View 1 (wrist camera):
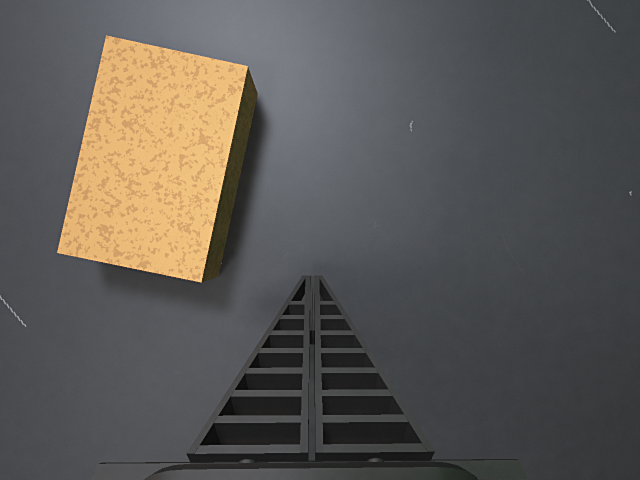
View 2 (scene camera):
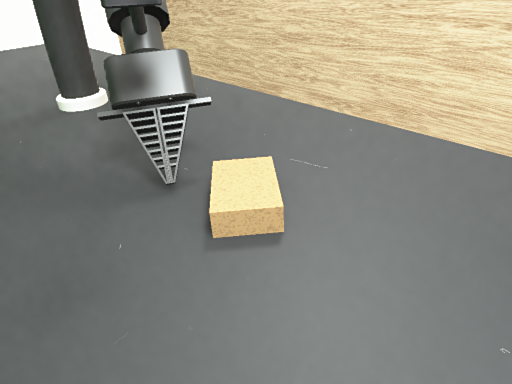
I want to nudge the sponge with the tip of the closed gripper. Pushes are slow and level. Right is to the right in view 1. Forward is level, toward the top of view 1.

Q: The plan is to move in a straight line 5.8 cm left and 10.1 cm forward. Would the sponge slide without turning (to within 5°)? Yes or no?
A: No

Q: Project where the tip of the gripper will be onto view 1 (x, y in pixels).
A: [198, 82]

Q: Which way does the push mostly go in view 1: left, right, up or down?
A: up

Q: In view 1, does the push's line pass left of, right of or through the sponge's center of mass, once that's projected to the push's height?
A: Right of it

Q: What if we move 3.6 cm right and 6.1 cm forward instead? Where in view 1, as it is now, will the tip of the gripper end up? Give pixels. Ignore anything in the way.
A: [384, 163]
